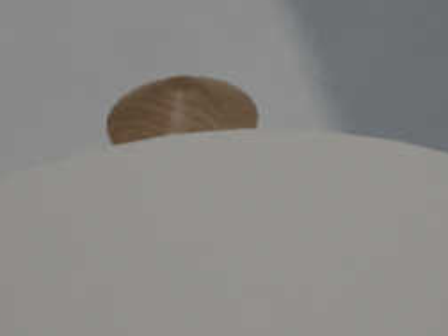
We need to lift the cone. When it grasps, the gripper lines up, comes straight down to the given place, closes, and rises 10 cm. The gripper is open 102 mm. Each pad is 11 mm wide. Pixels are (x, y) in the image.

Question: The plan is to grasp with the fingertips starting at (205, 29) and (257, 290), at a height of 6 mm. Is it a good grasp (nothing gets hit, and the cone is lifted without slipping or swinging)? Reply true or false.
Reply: false
